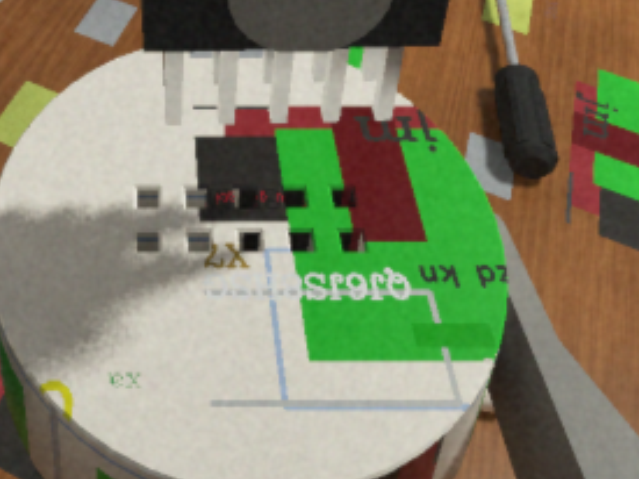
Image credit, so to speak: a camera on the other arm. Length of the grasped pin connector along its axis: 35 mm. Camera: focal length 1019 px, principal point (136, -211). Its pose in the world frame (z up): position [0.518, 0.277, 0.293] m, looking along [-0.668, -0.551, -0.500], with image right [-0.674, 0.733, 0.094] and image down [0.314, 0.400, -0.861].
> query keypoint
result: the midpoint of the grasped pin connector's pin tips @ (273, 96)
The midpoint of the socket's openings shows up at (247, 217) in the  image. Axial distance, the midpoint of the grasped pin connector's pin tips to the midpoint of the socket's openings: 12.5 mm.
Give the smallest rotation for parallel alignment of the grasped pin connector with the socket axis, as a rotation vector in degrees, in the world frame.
[0, 0, 0]

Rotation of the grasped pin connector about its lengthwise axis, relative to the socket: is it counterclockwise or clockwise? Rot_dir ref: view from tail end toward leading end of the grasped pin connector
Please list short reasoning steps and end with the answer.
Across its leading end, its midline runs from (163, 99) to (383, 94)
Matched to the socket, that would run from (163, 96) to (383, 96)
So it's rolled about 2° counterclockwise
Answer: counterclockwise

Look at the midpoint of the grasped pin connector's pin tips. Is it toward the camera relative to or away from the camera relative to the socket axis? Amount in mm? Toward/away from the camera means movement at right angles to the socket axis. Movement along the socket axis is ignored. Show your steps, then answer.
Leading end at (273, 96), socket at (247, 217)
Gap along the axis ≈ 12.5 mm
Pushed straight in, it lands at (265, 180)
Its miss has a component of 39.3 px away from the camera
Scale that way ≈ 8.14 px/mm
Offset = 39.3 / 8.14 = 4.8 mm
Answer: away, 4.8 mm

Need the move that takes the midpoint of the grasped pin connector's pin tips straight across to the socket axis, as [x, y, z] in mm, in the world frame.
[4.9, 1.3, -0.2]

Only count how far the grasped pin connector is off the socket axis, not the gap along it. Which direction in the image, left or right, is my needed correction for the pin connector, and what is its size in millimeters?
Left, 1.5 mm

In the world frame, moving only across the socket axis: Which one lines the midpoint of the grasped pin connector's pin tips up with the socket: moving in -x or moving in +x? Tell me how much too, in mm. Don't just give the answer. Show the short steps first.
Move right ≈ -1.5 mm, along [-0.53, 0.84, 0.09]
Move away from the camera ≈ -4.8 mm, along [-0.84, -0.54, 0.02]
x: -1.5 × -0.53 + -4.8 × -0.84 = 4.8 mm
Answer: +x, 4.8 mm

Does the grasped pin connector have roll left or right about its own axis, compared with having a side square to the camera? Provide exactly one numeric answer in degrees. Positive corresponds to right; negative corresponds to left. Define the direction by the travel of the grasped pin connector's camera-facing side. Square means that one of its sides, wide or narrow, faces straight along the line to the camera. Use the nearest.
12

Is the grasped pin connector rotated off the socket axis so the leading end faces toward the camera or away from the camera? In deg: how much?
0 deg
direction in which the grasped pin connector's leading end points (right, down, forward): [0.00, 0.86, 0.51]
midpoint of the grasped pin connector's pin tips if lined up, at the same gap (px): (254, 132)
